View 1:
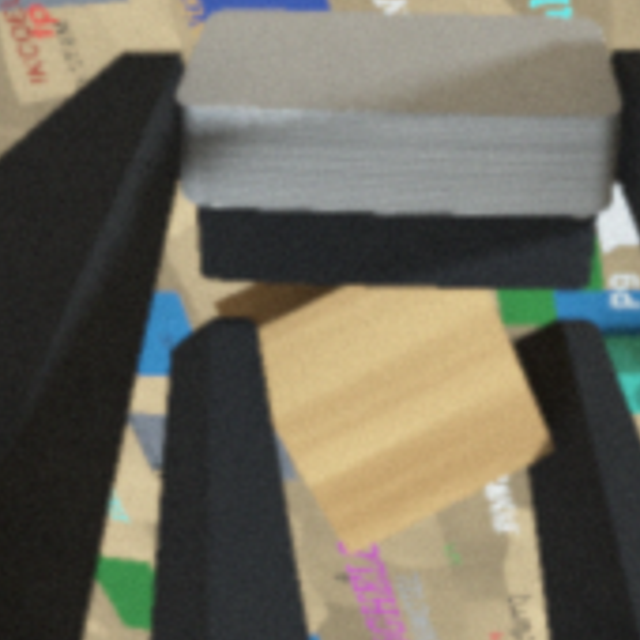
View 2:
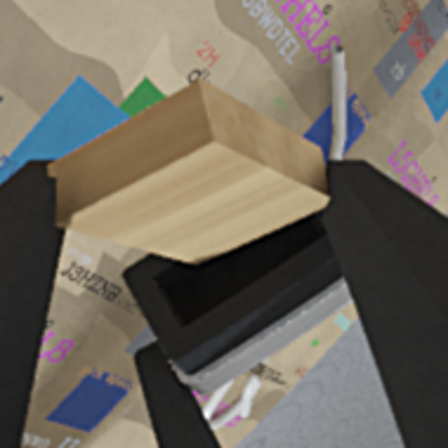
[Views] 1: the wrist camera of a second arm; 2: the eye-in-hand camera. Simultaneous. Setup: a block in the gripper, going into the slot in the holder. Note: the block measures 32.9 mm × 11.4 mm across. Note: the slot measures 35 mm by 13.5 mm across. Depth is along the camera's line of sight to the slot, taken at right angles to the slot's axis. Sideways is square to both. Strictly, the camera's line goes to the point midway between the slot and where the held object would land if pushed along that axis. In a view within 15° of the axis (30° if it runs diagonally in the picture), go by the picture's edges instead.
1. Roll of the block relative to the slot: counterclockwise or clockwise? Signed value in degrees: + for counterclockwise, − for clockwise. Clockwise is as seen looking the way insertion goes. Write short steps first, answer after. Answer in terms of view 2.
Across its leading end, its midline runs from [250, 182] to [264, 234]
Matched to the slot, that would run from [243, 188] to [272, 229]
So it's rolled about 20° clockwise
=> -20
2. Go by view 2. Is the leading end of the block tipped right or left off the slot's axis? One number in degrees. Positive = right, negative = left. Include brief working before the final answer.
Leading end at [257, 208]
30 mm back along its center line: [167, 172]
If it were straight, that would be at [220, 132]
The difference has a component of 65.8 px left
At about 5.97 px/mm, that's 65.8 / 5.97 = 11.0 mm
Its back end leans asin(11.0 / 30) = 22° that way, so its leading end points right
=> 22
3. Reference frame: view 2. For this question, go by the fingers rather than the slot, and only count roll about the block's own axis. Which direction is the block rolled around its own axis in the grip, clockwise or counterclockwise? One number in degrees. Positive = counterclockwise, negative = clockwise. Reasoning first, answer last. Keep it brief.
Across its leading end, its midline runs from [250, 182] to [264, 234]
Square in the fingers, that would run from [256, 180] to [258, 236]
So it's rolled about 14° counterclockwise
=> 14
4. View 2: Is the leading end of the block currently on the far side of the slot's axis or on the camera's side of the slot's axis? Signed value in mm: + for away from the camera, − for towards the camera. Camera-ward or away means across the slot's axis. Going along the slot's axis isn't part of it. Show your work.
View 2: leading end at [257, 208], slot at [238, 256]
View 1: leading end at [333, 266], slot at [397, 233]
Let g be the gap along the axis, d the offset away from view 2's camera, and s the offset to the right in view 2
s ≈ 7.9 mm
In view 2 it looks 6.2 mm out along the axis: 0.43 g + 0.9 d - 0.05 s = 6.2
In view 1 it looks 4.5 mm out along the axis: 0.84 g - 0.54 d + 0.04 s = 4.5
Solving: g = 7.4 mm, d = 3.8 mm
=> 3.8
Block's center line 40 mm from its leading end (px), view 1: [437, 475]
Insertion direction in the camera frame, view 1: [-0.01, -0.93, -0.38]
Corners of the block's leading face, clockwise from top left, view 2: [186, 213], [320, 148], [337, 201], [197, 264]
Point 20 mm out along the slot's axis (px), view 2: [214, 215]
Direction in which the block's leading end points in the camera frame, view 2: [0.62, 0.29, 0.73]
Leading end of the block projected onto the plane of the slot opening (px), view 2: [264, 223]
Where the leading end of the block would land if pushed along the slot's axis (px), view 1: [333, 218]
